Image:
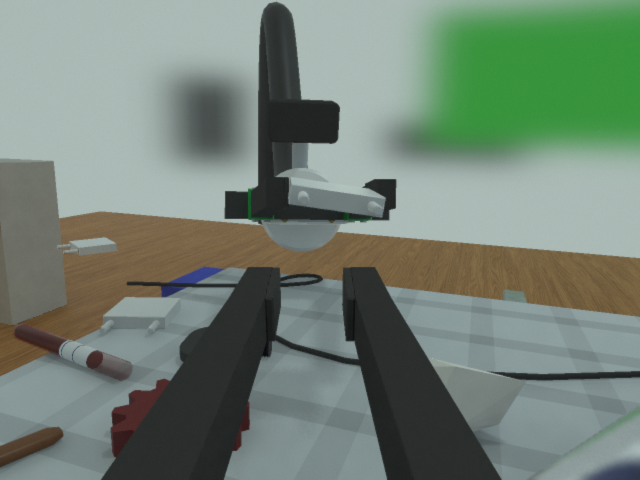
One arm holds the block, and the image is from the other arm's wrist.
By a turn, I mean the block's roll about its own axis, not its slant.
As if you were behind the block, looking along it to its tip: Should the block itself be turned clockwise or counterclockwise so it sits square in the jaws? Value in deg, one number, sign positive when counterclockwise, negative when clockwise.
-7

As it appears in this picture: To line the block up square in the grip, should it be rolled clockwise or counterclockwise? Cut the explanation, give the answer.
Counterclockwise
